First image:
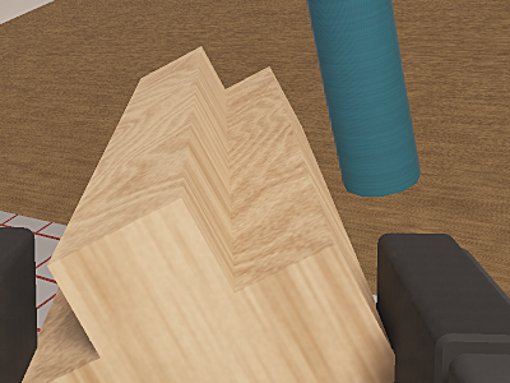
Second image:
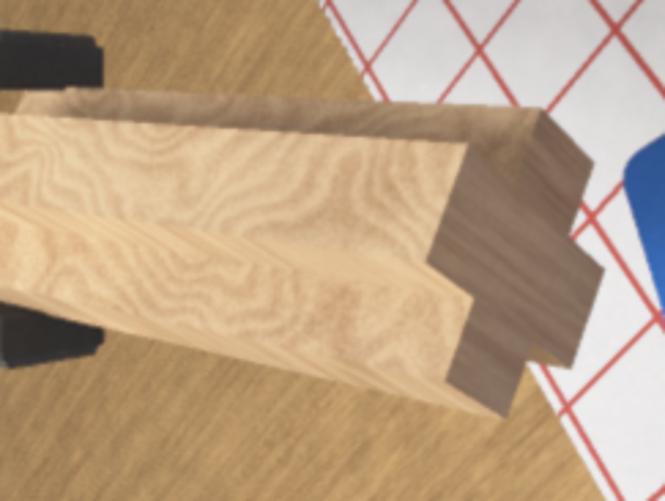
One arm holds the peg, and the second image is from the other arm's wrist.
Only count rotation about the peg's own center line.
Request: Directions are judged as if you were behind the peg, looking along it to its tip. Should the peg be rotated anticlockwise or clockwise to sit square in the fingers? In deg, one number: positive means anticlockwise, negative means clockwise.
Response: -28.0
